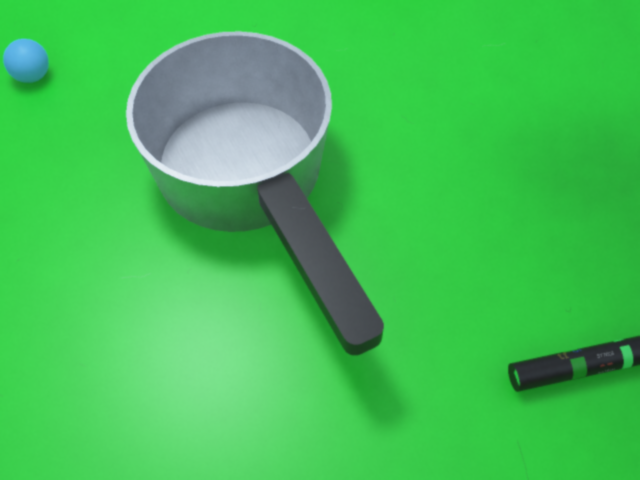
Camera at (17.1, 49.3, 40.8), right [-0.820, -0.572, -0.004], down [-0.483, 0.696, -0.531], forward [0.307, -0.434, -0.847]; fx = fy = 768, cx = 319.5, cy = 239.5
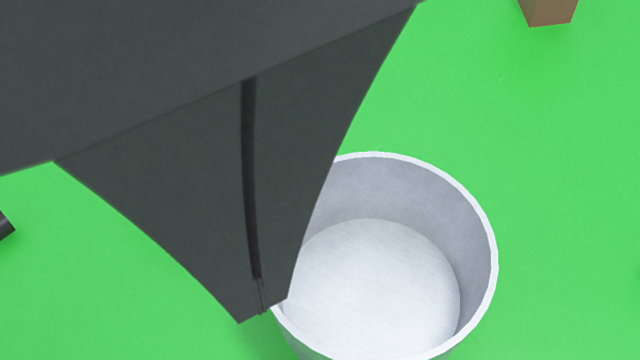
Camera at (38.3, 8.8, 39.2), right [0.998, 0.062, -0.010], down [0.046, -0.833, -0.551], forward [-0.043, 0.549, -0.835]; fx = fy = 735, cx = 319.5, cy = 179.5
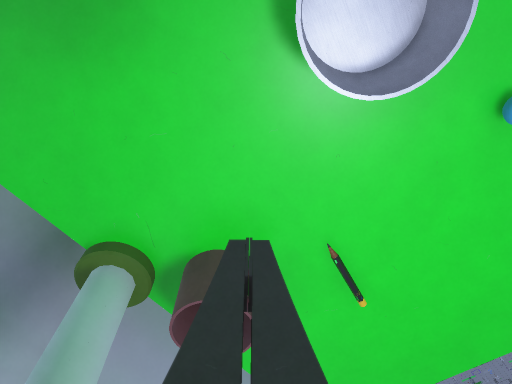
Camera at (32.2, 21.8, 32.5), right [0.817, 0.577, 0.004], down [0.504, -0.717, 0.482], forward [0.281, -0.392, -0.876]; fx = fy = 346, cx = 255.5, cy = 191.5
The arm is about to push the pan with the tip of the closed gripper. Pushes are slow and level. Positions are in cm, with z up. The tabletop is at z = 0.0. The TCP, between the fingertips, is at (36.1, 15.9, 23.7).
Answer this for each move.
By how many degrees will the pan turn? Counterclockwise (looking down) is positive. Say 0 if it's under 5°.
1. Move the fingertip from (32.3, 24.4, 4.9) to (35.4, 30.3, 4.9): -29
